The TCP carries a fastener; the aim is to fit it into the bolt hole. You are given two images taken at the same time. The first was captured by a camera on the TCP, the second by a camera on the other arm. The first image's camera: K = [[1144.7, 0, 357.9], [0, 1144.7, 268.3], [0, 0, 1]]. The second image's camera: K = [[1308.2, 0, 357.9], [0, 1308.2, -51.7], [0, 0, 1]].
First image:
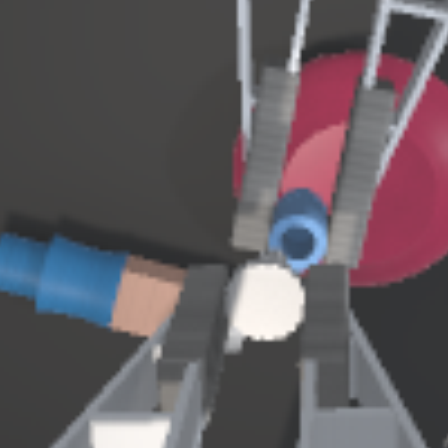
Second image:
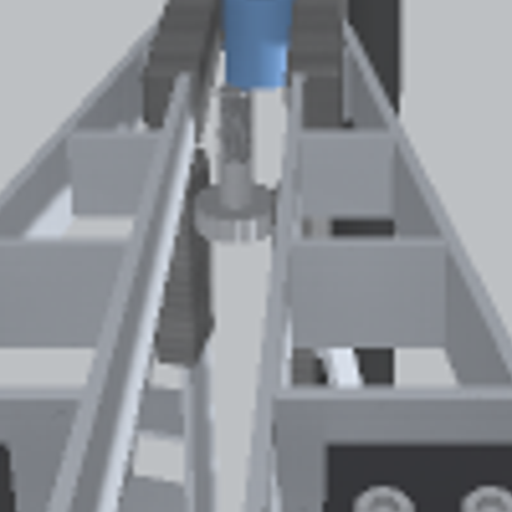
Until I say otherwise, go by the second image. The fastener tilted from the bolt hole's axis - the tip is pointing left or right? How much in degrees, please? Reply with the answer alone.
0°

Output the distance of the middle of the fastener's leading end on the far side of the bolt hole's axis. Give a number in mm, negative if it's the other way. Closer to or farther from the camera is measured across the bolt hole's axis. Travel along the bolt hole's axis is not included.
3.9

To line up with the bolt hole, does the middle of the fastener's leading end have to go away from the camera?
no

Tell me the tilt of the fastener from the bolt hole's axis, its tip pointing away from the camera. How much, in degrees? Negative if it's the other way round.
0

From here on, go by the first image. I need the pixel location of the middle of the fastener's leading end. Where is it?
[272, 261]

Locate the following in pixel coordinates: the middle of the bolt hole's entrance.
[297, 243]

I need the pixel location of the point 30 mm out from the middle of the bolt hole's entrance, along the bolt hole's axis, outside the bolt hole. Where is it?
[292, 291]

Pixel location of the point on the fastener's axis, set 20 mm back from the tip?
[266, 294]

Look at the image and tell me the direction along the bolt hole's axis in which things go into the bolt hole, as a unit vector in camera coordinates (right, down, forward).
[-0.02, -0.30, 0.95]

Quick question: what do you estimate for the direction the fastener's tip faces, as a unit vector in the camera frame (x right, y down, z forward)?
[-0.02, -0.30, 0.95]

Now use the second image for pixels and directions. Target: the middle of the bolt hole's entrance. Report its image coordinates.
[260, 76]

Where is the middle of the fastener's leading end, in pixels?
[236, 88]

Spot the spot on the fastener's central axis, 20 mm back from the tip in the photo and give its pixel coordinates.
[236, 199]

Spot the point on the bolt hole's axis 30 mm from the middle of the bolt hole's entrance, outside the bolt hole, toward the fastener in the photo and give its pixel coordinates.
[260, 245]

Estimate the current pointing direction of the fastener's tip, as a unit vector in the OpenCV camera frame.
[0.03, -0.96, -0.29]

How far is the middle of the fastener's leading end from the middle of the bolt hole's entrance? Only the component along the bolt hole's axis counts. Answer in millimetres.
3.7 mm

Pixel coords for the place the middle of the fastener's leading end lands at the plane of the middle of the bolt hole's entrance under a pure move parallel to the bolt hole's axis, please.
[236, 67]

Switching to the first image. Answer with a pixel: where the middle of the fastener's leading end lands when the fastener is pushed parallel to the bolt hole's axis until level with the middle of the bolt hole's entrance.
[273, 256]
